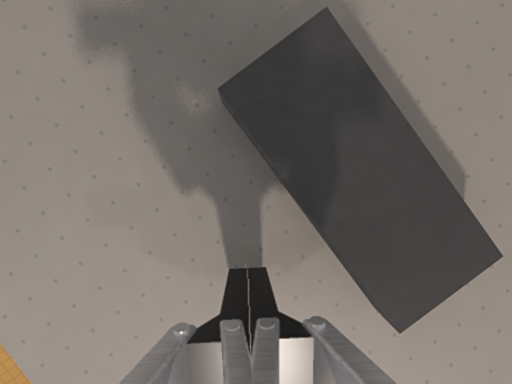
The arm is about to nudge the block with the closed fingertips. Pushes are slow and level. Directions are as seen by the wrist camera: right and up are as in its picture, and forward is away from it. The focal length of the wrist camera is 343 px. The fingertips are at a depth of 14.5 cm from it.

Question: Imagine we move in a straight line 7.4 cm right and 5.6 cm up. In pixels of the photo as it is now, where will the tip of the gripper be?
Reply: [424, 155]

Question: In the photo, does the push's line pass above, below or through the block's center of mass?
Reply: Below it

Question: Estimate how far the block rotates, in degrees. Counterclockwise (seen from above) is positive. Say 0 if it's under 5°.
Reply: 47

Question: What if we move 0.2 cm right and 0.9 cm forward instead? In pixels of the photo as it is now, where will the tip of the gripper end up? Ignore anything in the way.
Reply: [253, 283]

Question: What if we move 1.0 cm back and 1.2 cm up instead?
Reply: [247, 266]
